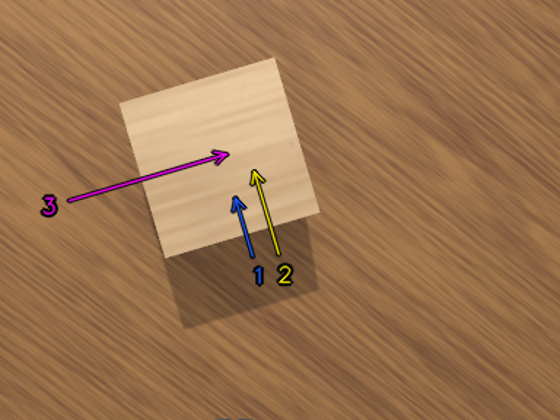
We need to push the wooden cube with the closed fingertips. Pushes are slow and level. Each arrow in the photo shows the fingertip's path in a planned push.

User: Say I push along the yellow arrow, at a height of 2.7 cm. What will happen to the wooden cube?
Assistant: It slides, and turns counterclockwise by about 10° (seen from above).
